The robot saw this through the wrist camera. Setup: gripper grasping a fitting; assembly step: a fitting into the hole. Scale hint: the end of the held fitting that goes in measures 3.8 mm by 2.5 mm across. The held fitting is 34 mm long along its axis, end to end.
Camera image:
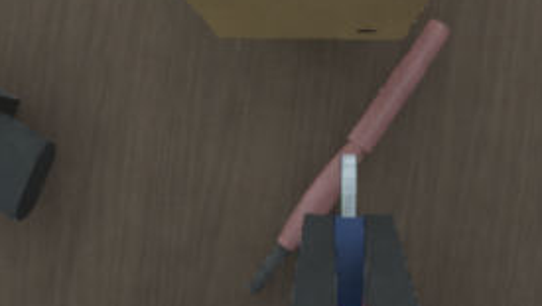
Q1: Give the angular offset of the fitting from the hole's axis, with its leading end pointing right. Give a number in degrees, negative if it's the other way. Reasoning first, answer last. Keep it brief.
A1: Leading end at (349, 155)
30 mm back along its center line: (348, 298)
If it were straight, that would be at (348, 298)
The difference has a component of 0.1 px left
At about 4.84 px/mm, that's 0.1 / 4.84 = 0.0 mm
Its back end leans asin(0.0 / 30) = 0° that way
Answer: 0

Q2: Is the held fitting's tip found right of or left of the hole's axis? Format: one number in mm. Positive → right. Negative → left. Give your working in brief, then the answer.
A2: Leading end at (349, 155), hole at (366, 31)
Gap along the axis ≈ 26.1 mm
Pushed straight in, it lands at (350, 31)
Its miss has a component of 16.4 px left
Scale that way ≈ 4.72 px/mm
Offset = 16.4 / 4.72 = 3.5 mm
Answer: -3.5

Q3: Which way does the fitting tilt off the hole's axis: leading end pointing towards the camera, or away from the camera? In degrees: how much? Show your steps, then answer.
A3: Leading end at (349, 155)
30 mm back along its center line: (348, 298)
If it were straight, that would be at (348, 298)
The difference has a component of 0.1 px away from the camera
At about 1.02 px/mm, that's 0.1 / 1.02 = 0.1 mm
Its back end leans asin(0.1 / 30) = 0° that way
Answer: 0 deg

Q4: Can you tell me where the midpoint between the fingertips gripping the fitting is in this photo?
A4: (347, 239)

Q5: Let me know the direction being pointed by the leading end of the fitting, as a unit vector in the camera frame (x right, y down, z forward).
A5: [0.01, -0.98, 0.19]

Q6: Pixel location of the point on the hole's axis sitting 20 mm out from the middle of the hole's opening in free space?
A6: (366, 126)

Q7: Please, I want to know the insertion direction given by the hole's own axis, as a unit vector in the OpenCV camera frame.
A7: [0.01, -0.98, 0.20]
